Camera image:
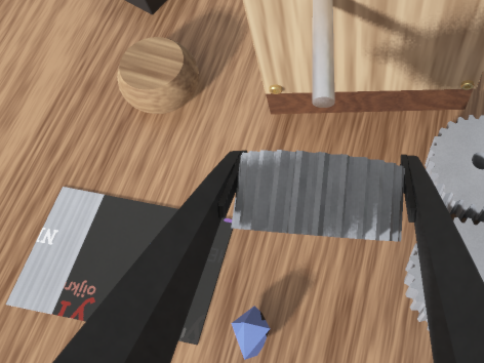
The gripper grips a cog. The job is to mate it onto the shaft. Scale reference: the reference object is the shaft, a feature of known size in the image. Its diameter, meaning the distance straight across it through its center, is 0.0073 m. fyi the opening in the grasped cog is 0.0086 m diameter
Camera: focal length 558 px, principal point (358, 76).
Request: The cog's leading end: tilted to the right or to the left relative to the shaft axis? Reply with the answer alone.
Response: right
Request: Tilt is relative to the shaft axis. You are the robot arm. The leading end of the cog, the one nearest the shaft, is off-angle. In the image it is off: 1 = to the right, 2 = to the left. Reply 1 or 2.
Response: 1
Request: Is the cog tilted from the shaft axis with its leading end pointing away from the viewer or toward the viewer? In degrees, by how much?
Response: toward, 16 deg
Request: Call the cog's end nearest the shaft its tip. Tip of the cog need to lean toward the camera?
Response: No
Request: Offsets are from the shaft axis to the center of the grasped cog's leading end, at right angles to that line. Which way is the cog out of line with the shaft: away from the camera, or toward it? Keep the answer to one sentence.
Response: It is out of line toward the camera.
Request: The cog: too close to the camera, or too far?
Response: Too close
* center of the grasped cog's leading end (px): (323, 162)
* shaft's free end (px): (323, 102)
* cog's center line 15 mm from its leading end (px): (318, 215)
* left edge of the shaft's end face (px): (312, 102)
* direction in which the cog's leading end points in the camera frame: [0.08, -0.96, 0.27]
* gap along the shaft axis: 22.3 mm
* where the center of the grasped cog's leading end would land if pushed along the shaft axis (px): (322, 96)
